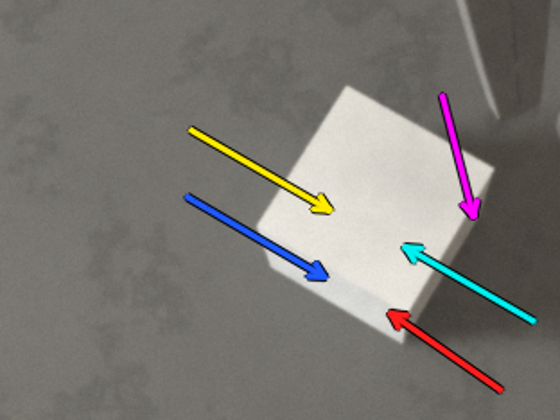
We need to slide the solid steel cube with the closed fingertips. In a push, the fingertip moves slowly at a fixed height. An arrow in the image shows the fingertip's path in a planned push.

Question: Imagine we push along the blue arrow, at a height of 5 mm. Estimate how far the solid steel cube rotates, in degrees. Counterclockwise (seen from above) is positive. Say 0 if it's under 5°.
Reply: 24

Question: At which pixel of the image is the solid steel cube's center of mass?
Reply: [375, 220]

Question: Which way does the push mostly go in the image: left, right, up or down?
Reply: right

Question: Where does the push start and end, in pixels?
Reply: From [187, 197] to [324, 277]
